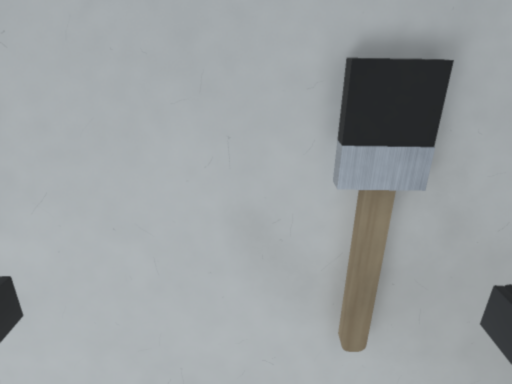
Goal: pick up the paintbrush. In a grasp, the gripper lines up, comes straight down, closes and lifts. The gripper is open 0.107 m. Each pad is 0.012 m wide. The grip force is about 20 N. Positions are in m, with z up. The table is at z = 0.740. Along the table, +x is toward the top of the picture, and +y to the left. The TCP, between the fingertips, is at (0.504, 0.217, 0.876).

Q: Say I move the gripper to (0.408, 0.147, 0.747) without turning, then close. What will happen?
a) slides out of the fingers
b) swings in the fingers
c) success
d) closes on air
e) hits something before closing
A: c

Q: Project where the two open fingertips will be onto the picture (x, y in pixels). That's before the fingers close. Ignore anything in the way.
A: (279, 281) and (436, 284)

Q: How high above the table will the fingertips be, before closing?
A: 0.007 m

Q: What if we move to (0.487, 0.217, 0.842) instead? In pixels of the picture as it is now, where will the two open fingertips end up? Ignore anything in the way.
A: (95, 270) and (411, 276)

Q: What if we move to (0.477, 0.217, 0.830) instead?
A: (113, 272) and (394, 278)

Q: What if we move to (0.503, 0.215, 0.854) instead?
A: (74, 248) and (443, 255)

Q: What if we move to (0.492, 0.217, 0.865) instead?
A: (55, 305) and (449, 312)

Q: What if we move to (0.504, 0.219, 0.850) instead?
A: (67, 237) and (427, 244)

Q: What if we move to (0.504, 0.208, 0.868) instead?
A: (77, 273) and (503, 281)

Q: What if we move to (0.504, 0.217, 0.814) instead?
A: (118, 189) and (390, 195)
